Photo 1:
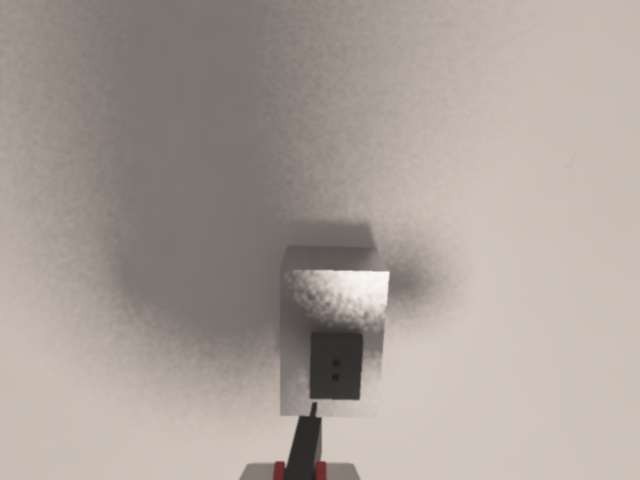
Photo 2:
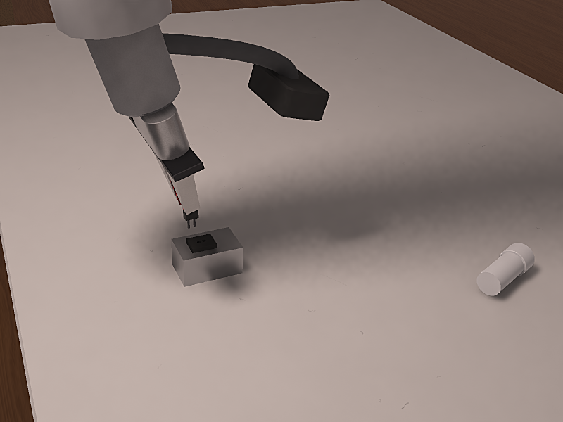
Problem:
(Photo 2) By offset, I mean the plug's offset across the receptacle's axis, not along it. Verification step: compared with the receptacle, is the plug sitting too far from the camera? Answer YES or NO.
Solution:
YES
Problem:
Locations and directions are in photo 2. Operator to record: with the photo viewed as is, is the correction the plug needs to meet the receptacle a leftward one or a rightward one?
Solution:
Rightward
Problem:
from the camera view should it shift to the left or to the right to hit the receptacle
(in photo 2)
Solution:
to the right
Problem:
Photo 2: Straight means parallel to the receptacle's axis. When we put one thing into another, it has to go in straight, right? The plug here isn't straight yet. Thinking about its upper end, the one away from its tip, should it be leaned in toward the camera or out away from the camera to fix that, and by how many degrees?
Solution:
In toward the camera, 7 degrees.
